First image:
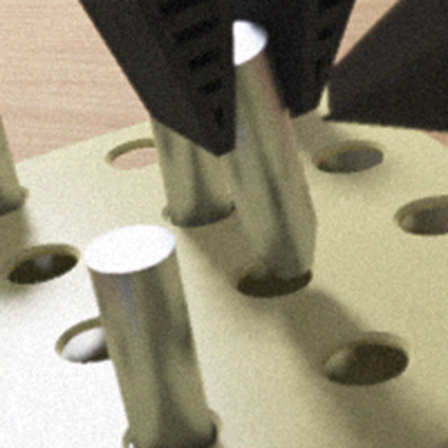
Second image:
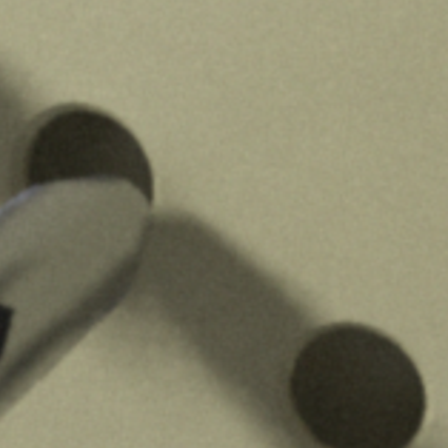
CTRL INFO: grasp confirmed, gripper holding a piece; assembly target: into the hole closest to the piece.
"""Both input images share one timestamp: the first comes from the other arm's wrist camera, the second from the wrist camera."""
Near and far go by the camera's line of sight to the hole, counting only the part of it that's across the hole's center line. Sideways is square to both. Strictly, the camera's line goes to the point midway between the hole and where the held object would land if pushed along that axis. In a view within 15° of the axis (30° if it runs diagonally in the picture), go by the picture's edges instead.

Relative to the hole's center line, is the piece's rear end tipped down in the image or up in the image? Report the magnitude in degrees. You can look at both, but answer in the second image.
Down, 8.6 degrees
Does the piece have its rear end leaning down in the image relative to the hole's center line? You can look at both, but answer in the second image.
Yes
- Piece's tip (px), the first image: [292, 263]
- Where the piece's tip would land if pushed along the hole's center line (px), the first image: [295, 283]
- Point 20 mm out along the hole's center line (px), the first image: [258, 180]
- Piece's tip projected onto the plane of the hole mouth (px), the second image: [133, 203]
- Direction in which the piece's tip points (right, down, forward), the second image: [0.22, -0.37, 0.90]
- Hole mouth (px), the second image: [82, 182]
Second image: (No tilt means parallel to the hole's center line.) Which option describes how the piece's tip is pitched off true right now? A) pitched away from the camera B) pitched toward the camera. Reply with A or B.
B
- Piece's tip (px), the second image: [113, 213]
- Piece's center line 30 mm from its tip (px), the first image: [251, 129]
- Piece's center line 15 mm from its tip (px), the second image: [29, 283]
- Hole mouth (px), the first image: [273, 274]
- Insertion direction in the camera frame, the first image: [0.15, 0.79, 0.59]
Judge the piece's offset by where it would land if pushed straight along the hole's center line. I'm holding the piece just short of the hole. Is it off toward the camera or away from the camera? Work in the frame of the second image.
It's off toward the camera.
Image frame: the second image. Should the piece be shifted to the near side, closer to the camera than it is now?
No
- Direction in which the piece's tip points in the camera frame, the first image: [0.26, 0.68, 0.69]
